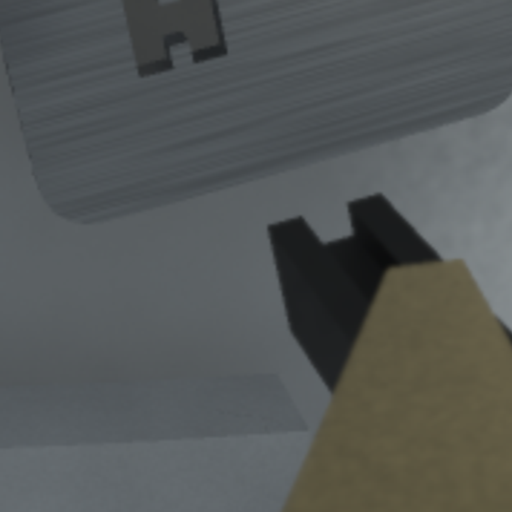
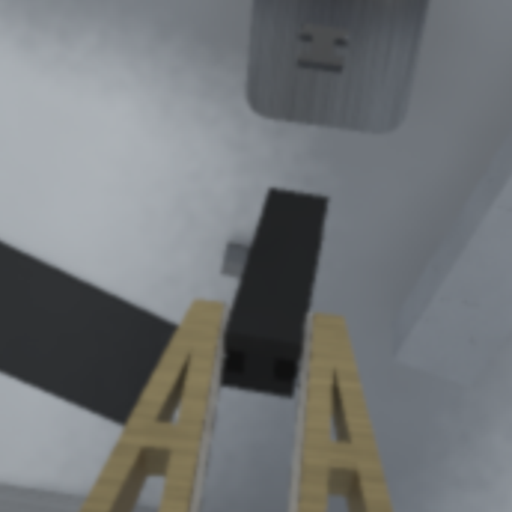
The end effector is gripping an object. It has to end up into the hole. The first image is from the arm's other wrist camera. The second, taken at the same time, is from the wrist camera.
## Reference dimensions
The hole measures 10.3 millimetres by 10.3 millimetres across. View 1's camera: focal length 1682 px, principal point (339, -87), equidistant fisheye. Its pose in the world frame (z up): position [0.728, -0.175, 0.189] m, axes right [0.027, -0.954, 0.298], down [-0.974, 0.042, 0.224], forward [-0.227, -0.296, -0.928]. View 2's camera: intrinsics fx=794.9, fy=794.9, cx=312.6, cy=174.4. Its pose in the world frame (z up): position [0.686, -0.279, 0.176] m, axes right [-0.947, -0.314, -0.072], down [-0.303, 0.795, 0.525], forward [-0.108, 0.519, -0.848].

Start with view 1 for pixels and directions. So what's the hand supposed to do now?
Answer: Swing the object's back end 3 deg toward the bottom of the picture, pivoting on its leading end. Shift the object 1.0 mm to the right. Then slide it straight in.
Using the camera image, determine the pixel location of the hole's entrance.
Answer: (174, 23)
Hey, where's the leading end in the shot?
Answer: (335, 262)
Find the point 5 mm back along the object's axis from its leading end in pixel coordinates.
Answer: (354, 287)
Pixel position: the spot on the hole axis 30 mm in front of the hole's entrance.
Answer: (241, 114)
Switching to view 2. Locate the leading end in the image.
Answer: (295, 216)
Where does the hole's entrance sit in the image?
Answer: (322, 48)
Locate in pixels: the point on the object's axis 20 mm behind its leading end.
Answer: (274, 303)
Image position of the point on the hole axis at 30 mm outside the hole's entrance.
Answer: (312, 111)
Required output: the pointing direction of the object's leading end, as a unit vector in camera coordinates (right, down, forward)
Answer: [0.12, -0.52, 0.85]
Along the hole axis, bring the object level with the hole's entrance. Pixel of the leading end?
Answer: (321, 52)
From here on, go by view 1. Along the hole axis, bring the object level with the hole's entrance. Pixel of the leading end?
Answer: (166, 26)
